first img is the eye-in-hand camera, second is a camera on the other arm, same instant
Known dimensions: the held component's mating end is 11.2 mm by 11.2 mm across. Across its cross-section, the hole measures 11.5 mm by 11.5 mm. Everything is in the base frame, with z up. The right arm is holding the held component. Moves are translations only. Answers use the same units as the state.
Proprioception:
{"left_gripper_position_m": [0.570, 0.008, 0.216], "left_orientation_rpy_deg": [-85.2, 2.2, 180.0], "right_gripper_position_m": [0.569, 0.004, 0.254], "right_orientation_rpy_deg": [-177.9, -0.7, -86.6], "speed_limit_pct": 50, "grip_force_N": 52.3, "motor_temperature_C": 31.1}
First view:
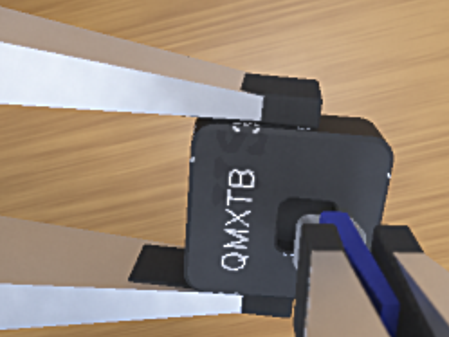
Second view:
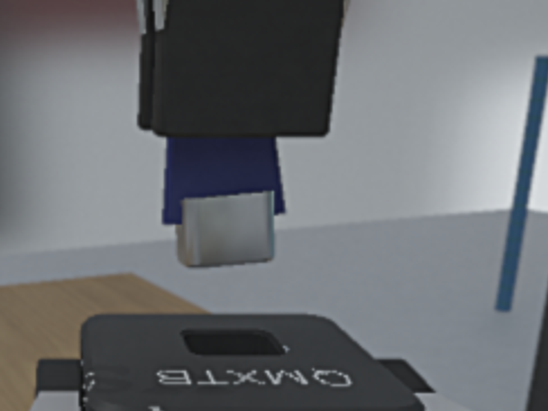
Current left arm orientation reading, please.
[-85.2, 2.2, 180.0]
